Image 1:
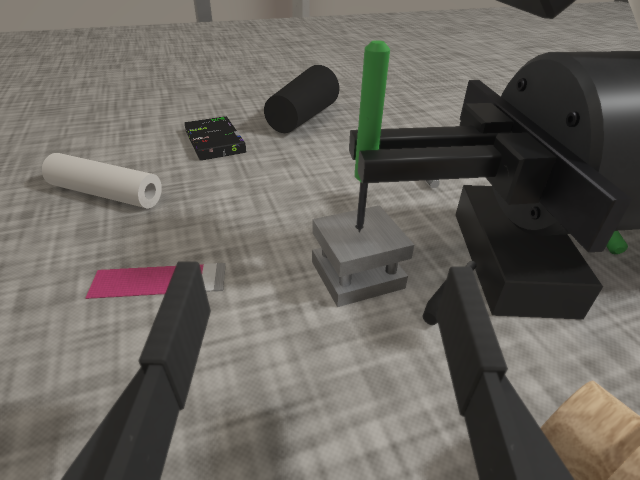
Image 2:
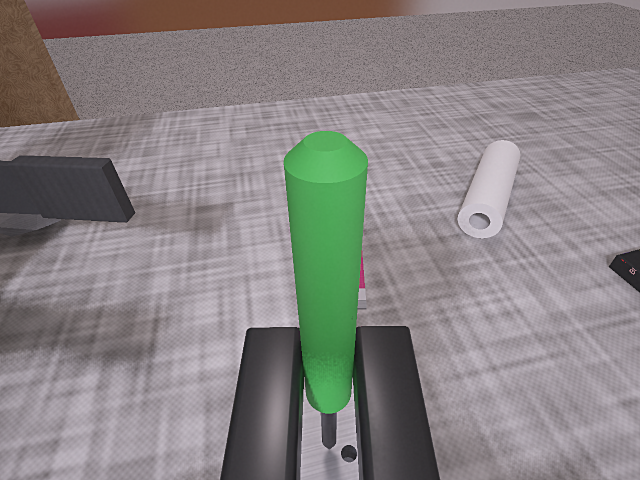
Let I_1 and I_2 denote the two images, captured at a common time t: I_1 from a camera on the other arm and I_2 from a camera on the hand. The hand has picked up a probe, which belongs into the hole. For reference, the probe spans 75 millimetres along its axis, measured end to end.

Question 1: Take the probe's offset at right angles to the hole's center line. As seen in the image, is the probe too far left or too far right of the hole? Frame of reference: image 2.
Too far left
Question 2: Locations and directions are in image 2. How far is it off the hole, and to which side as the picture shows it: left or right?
4.5 mm to the left
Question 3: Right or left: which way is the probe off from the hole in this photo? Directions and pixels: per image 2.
It's off to the left.
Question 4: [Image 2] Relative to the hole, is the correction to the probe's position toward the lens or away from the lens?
Toward the lens
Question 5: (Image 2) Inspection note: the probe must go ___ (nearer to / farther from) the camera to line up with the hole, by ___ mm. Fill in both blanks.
Nearer to, 0.6 mm
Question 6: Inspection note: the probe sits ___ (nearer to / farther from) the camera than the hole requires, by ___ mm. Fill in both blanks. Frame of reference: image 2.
Farther from, 0.6 mm
